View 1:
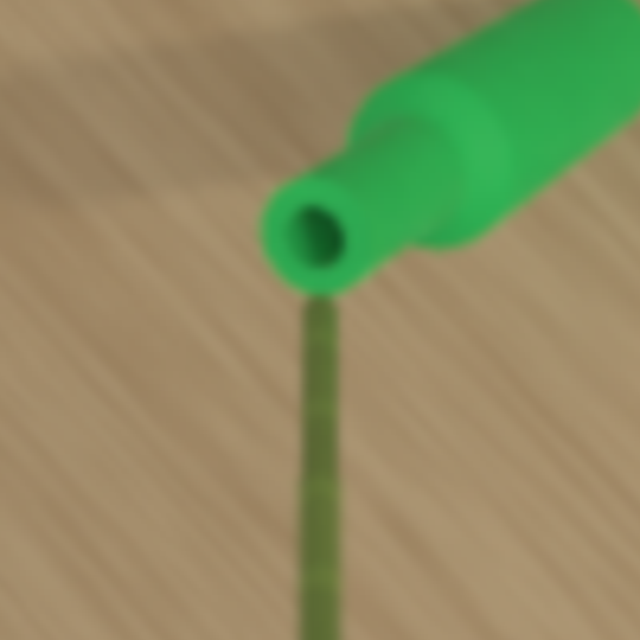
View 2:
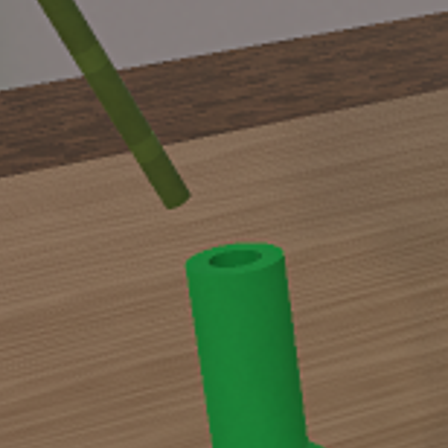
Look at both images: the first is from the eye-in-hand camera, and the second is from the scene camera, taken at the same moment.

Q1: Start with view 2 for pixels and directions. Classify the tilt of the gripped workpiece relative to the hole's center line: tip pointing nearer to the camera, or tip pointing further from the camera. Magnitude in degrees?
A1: 16 deg further

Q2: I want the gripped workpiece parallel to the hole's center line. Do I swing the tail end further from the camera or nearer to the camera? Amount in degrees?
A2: 16 deg further

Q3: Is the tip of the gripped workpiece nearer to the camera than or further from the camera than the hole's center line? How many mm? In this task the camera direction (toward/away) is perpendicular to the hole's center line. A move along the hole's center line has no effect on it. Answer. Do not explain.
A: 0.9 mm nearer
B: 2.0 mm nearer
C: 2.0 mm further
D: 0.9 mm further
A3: B

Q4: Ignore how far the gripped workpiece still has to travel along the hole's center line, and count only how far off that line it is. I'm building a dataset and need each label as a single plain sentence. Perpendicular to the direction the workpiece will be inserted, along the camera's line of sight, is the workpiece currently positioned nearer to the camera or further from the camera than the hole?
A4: It is positioned nearer to the camera.

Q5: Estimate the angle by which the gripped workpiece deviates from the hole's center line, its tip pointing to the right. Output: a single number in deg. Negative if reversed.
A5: 19

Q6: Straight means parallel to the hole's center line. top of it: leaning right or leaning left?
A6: left
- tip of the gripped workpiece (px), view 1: (319, 309)
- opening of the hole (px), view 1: (315, 237)
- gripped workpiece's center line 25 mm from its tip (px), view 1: (319, 417)
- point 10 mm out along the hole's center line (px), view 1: (279, 261)
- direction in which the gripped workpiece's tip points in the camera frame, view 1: [0.00, -0.53, 0.85]
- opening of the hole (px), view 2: (234, 258)
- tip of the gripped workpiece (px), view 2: (177, 199)
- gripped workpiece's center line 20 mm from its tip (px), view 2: (111, 91)
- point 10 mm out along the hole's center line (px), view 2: (225, 194)
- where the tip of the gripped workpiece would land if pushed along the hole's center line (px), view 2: (187, 269)
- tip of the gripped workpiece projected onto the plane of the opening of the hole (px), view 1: (356, 282)

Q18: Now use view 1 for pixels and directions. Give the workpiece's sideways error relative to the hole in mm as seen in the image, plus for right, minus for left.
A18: +5.4 mm
